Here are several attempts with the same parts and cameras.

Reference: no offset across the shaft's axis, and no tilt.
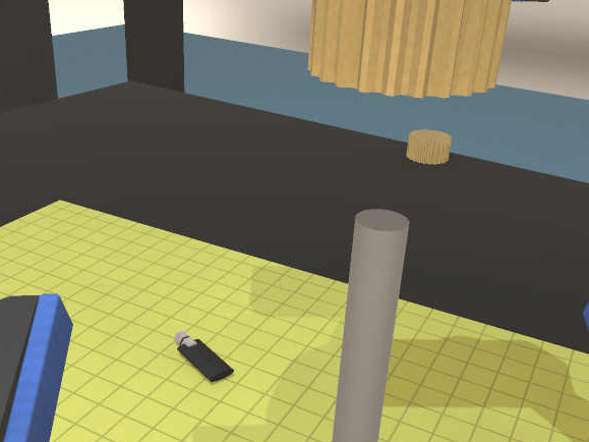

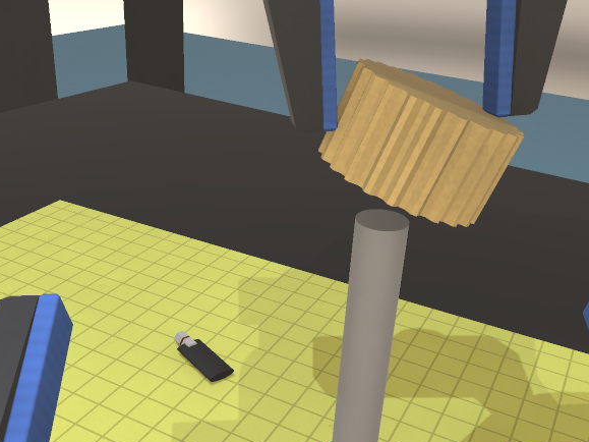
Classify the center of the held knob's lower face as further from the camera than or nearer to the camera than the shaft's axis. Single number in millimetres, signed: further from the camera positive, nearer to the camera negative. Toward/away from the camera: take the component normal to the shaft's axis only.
1
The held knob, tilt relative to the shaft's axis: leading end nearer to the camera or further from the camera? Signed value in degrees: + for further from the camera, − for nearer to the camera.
-6

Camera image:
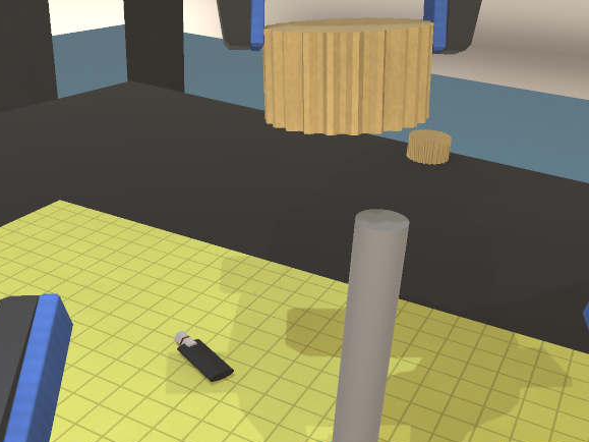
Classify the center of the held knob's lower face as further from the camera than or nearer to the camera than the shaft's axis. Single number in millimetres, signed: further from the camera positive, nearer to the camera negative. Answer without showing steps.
10
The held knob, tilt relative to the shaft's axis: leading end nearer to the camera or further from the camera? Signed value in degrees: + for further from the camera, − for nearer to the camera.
-4

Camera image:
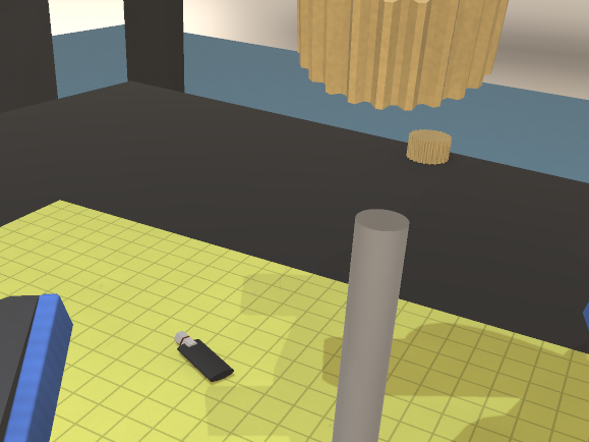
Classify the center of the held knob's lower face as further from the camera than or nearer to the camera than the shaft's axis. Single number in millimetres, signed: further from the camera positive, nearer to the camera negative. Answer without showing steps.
-3
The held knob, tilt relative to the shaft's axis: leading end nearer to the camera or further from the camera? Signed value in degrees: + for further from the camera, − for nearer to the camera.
23

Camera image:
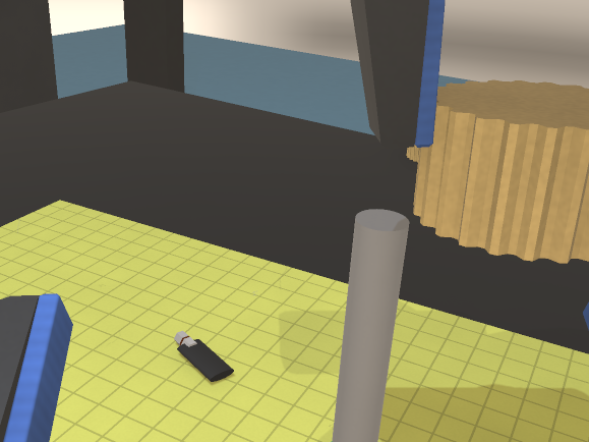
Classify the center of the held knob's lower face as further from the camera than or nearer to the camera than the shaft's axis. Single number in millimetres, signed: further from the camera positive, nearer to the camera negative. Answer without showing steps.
-17
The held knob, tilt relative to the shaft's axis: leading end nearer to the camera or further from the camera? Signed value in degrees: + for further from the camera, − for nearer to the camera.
-2

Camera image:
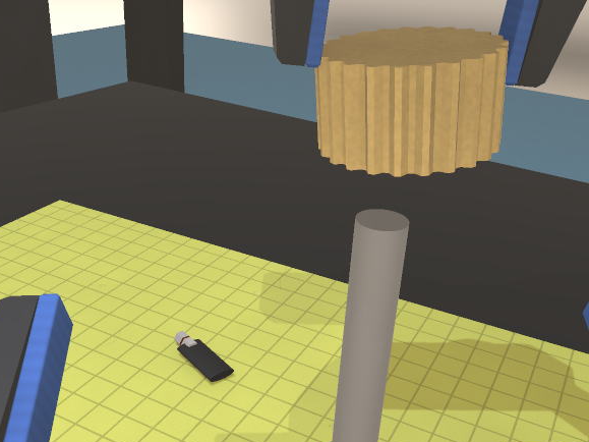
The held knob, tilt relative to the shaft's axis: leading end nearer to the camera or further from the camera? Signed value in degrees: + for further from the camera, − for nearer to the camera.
2

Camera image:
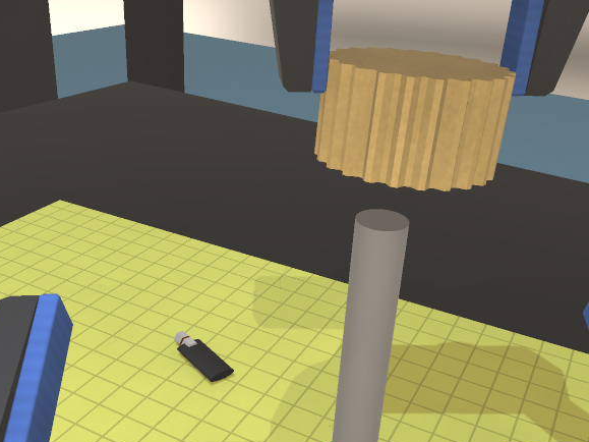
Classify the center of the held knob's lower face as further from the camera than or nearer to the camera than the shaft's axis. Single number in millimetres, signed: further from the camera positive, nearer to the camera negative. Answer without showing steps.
-1
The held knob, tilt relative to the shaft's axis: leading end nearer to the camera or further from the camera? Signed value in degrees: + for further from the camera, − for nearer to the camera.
-3

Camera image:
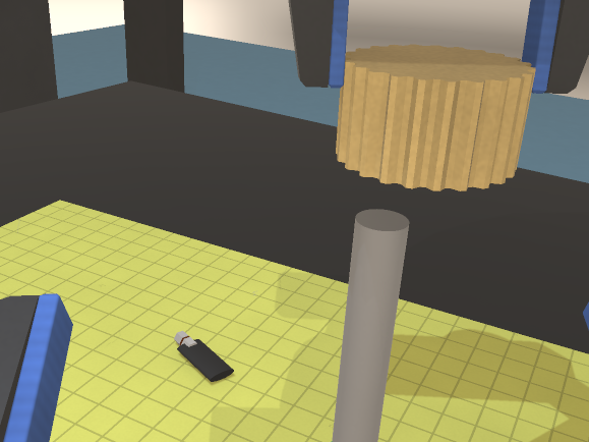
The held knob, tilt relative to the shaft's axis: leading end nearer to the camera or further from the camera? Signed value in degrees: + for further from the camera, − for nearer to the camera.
-1
